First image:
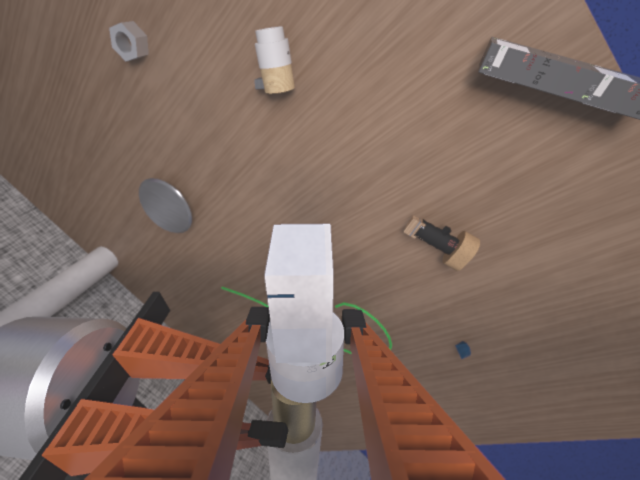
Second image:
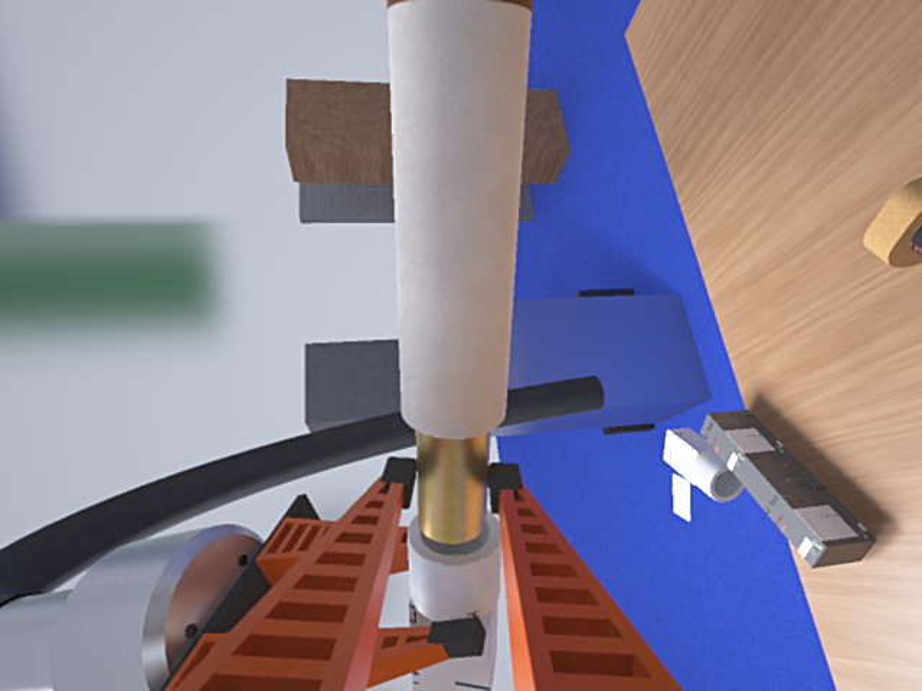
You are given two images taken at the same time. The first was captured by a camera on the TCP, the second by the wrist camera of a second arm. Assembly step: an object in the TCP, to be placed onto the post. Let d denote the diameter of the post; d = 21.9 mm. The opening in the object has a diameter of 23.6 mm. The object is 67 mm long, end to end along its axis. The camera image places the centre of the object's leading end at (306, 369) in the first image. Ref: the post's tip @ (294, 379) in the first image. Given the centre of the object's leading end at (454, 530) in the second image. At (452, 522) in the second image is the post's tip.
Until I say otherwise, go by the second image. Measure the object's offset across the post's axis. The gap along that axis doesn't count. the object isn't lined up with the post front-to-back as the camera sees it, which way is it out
back, away from the camera

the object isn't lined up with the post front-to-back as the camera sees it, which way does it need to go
forward, toward the camera

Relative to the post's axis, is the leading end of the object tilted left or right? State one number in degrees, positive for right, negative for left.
-1.4

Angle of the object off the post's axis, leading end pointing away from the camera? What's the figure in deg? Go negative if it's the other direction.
3.7

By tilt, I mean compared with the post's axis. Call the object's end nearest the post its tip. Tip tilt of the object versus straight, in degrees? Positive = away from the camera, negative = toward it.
+3.7°

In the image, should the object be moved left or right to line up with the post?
Left

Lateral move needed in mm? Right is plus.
-1.0 mm

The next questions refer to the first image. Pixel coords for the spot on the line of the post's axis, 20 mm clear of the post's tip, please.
(295, 352)

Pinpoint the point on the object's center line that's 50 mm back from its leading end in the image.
(302, 285)

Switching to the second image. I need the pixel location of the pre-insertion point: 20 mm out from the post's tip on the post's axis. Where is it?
(451, 568)

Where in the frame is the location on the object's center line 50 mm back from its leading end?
(456, 639)

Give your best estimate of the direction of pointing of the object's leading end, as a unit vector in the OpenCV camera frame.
[0.00, -0.94, -0.35]

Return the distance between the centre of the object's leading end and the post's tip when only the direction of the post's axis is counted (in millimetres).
8.1 mm

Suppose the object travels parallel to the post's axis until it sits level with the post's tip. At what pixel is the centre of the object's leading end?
(455, 511)

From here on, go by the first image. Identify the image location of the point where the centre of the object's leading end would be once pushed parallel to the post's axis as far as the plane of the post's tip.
(306, 379)

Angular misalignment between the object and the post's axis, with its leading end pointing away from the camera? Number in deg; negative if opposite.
-2.0

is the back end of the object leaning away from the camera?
yes
